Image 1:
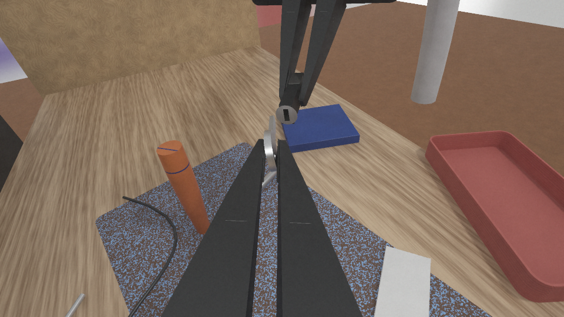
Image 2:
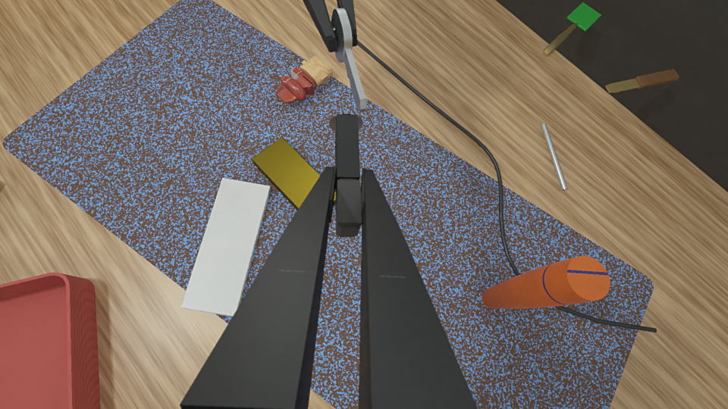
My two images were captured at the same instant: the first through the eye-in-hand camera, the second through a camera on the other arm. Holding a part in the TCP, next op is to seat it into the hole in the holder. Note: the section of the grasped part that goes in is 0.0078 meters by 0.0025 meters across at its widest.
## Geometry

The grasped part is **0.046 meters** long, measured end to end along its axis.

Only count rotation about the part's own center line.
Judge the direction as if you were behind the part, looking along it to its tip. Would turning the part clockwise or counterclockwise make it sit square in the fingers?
Clockwise
